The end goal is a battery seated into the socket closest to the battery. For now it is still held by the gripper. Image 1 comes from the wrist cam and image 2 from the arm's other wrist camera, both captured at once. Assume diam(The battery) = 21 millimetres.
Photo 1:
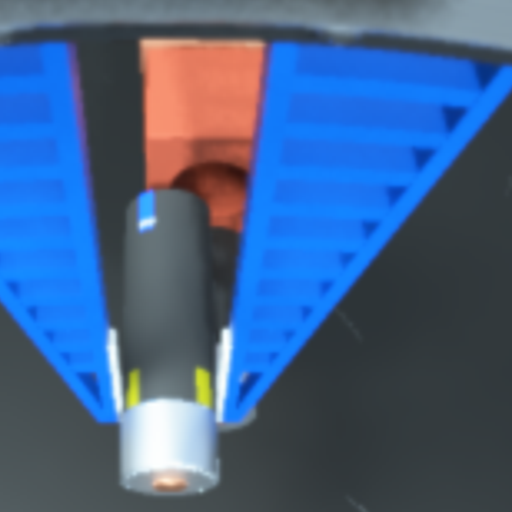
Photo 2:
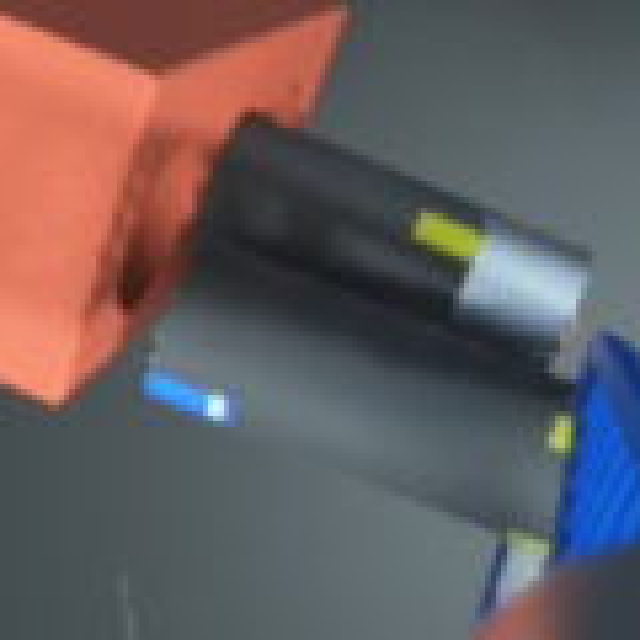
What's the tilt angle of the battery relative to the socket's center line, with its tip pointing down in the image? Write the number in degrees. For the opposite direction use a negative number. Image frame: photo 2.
1

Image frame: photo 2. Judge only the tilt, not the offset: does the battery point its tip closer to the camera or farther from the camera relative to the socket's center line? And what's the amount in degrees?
2° closer

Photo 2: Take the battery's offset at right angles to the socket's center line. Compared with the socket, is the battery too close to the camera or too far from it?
Too far

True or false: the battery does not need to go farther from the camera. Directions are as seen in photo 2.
True
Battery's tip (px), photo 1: [168, 213]
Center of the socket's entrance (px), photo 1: [213, 190]
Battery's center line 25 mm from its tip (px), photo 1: [169, 299]
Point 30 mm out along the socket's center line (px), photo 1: [216, 289]
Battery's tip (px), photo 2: [178, 316]
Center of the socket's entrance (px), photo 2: [159, 227]
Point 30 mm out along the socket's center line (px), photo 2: [390, 324]
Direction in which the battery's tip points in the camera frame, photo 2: [-0.91, -0.36, -0.18]
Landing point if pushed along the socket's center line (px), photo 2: [143, 302]
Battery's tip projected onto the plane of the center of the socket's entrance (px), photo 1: [168, 198]
